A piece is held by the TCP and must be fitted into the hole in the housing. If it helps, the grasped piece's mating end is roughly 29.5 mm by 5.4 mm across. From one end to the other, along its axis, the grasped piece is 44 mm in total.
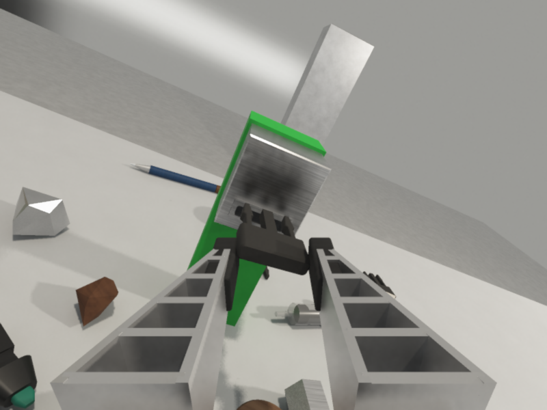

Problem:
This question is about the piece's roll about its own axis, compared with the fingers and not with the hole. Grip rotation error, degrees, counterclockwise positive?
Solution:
-23.0°

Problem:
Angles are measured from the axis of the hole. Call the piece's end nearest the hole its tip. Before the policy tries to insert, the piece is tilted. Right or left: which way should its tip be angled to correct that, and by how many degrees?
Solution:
Right, 4.6 degrees

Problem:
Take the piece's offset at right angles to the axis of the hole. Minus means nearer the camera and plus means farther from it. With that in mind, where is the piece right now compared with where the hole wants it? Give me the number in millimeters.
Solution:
-6.8 mm

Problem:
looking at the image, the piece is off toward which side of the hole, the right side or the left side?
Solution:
the right side
